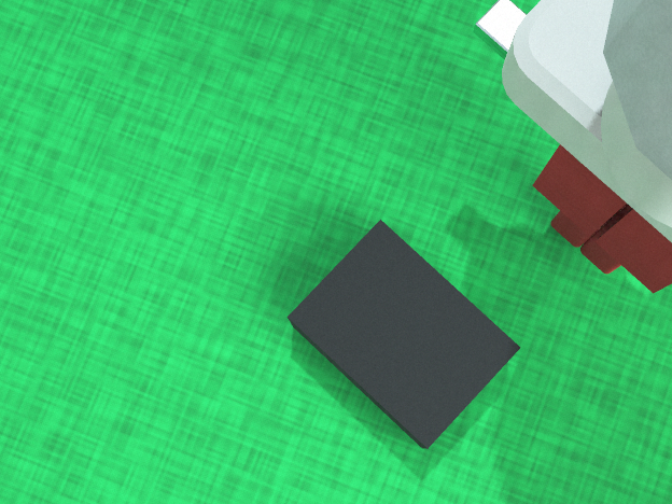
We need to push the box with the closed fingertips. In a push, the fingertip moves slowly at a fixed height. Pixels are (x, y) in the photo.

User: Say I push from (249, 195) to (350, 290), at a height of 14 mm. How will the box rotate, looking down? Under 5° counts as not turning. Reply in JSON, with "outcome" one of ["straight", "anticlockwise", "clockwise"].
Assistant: {"outcome": "straight"}
